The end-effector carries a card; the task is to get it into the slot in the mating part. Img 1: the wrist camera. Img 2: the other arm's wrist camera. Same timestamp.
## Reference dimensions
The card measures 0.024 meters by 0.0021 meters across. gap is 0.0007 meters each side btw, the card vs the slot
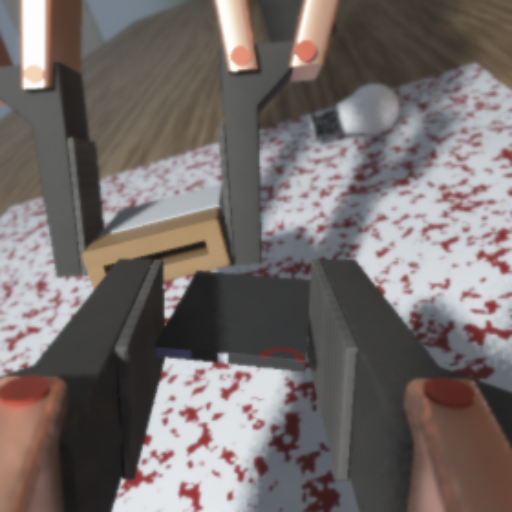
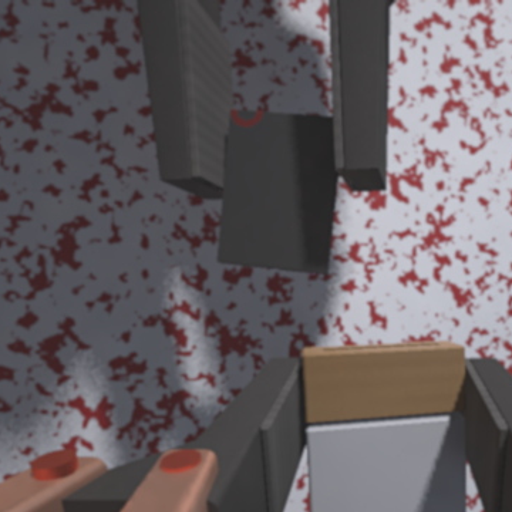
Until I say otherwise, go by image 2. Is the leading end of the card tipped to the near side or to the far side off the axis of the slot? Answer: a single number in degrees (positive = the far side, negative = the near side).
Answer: -1
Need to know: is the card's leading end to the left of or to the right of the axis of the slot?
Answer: left
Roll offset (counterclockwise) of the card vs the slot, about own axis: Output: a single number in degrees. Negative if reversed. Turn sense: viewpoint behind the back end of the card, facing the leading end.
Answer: -17
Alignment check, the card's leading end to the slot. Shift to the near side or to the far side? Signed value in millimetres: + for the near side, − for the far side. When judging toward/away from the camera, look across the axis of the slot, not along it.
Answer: +3.3
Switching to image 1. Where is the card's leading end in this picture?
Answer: (253, 279)
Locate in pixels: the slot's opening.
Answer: (155, 260)
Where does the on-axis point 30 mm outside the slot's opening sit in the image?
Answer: (133, 310)
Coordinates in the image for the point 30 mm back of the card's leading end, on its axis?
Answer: (230, 352)
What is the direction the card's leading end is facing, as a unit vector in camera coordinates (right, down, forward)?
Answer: [0.14, -0.32, 0.94]
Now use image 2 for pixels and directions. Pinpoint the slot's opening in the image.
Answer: (381, 346)
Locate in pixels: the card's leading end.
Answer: (272, 268)
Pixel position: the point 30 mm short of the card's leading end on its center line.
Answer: (286, 124)
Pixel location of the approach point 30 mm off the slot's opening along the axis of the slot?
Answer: (377, 204)
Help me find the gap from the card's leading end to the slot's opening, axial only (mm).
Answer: 17.4 mm
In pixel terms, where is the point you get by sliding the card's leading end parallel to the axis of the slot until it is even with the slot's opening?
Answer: (276, 349)
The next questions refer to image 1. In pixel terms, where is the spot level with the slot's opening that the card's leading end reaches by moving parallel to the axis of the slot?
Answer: (251, 254)
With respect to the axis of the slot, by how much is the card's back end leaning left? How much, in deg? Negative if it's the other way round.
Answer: +8
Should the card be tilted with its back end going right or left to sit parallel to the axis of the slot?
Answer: right
